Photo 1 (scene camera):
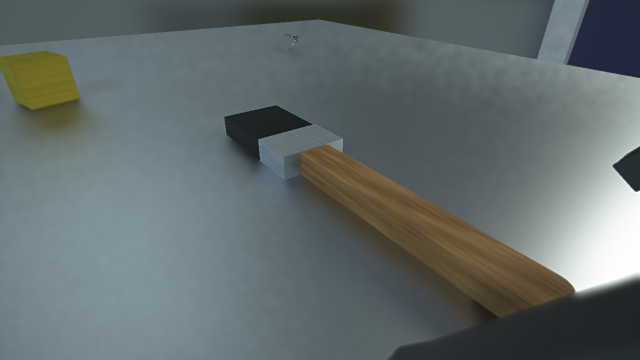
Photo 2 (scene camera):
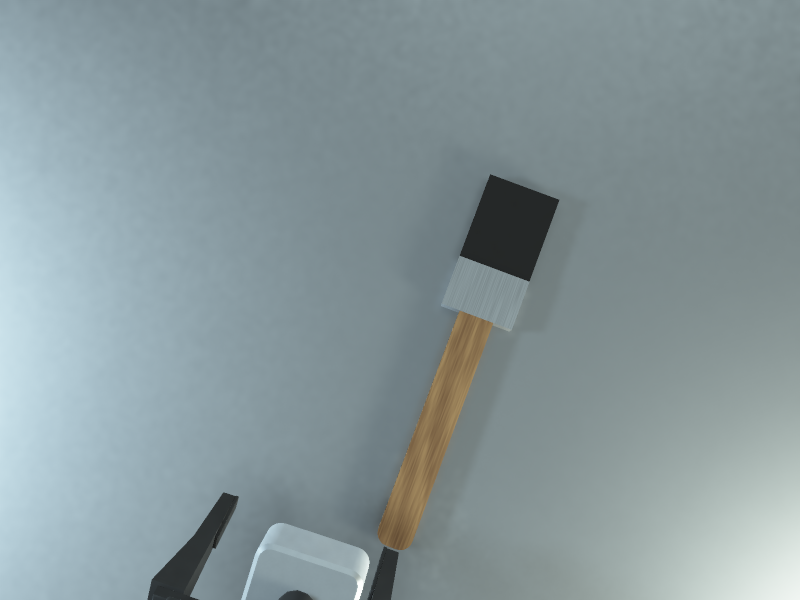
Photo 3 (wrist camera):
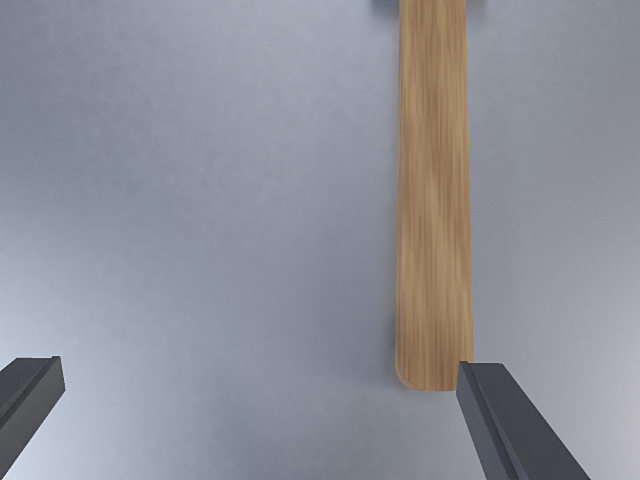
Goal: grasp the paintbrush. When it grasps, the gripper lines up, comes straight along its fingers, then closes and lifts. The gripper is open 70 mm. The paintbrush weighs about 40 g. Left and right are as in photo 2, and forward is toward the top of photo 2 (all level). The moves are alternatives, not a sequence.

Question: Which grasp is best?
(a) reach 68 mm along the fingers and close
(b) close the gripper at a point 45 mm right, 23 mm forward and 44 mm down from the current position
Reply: (b)
